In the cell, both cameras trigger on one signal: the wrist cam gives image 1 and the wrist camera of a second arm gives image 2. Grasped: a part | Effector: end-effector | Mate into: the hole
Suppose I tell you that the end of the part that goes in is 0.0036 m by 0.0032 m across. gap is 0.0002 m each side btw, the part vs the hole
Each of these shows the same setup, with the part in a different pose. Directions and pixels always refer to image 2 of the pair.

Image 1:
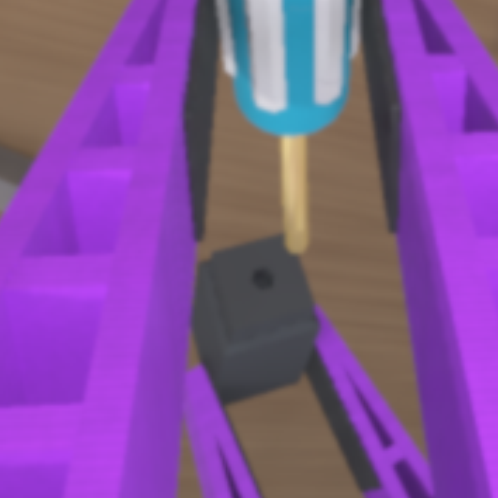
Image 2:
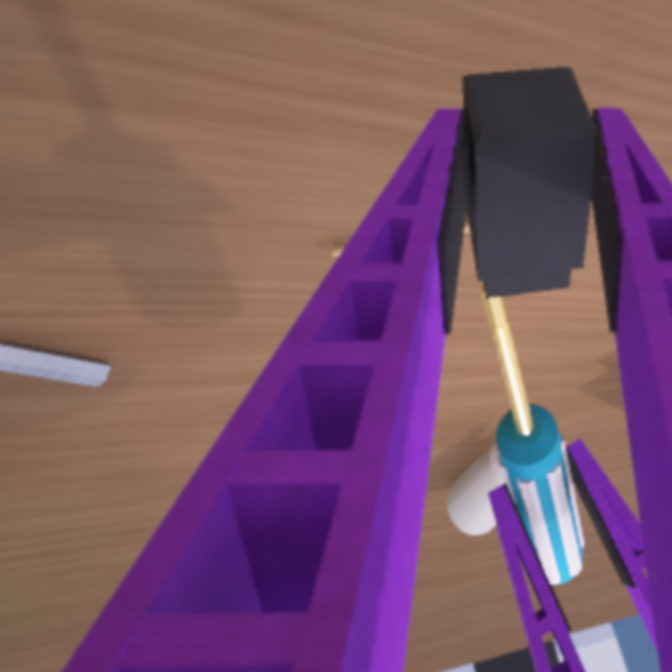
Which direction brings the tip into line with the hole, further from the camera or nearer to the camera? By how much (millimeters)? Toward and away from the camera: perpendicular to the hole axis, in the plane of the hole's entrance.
Nearer, 0.3 mm

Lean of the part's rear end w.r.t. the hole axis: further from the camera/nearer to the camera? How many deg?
Further, 1°

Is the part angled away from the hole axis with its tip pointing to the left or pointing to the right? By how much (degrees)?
Left, 9°

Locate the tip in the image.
(489, 287)

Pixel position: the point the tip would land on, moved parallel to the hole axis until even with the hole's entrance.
(489, 260)

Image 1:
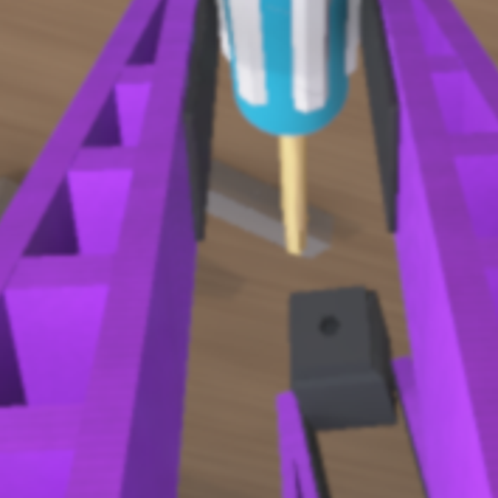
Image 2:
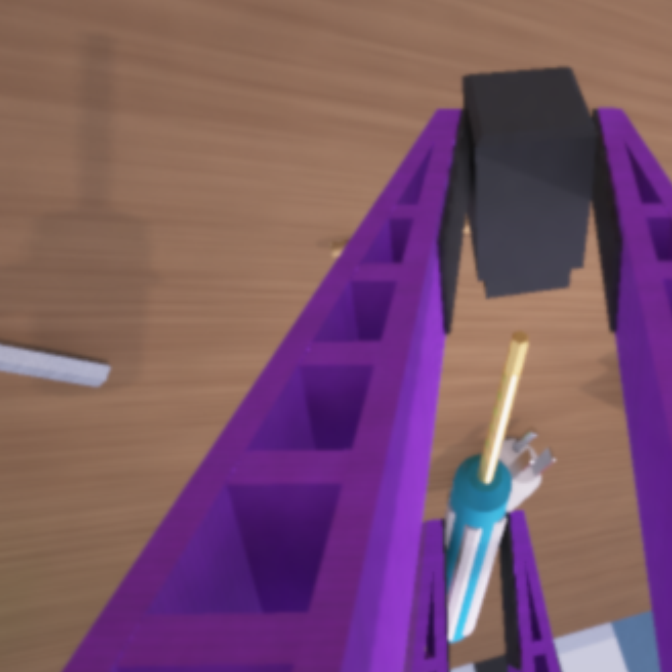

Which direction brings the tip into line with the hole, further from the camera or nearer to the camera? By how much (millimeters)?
Nearer, 3.8 mm

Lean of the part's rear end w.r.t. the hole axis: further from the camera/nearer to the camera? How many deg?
Nearer, 5°

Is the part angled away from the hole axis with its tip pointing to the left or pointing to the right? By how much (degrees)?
Right, 8°

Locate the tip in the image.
(520, 336)

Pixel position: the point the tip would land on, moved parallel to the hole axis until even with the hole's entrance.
(524, 245)
